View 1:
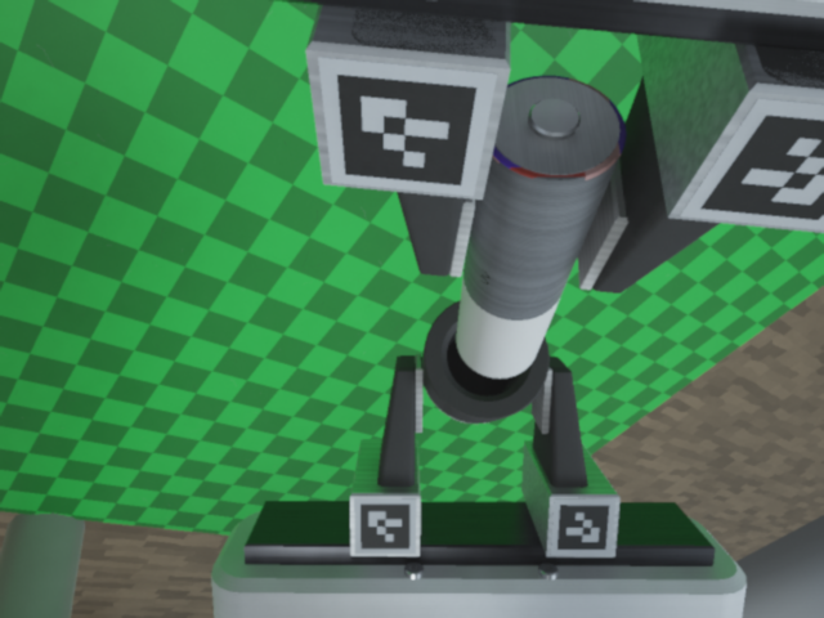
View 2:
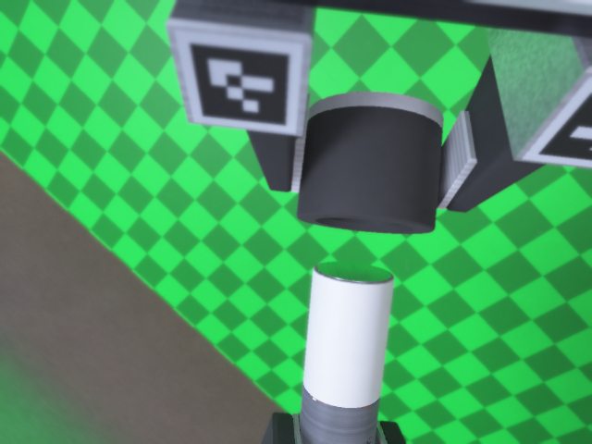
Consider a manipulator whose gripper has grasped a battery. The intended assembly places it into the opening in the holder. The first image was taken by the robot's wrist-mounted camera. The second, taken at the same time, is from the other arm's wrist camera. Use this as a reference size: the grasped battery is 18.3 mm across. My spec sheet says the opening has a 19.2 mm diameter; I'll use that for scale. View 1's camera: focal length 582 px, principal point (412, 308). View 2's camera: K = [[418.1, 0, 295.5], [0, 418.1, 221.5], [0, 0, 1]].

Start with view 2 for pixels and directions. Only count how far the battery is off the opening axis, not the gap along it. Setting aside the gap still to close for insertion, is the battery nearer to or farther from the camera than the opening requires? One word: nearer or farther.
farther
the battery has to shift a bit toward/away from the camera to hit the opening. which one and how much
toward, 1.7 mm
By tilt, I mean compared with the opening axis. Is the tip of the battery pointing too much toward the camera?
Yes
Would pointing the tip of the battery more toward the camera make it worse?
Yes
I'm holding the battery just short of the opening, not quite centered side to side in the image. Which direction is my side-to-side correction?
Rightward.
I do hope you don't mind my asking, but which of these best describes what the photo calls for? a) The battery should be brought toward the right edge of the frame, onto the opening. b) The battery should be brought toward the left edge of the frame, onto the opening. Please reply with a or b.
a
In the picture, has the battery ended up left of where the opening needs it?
Yes
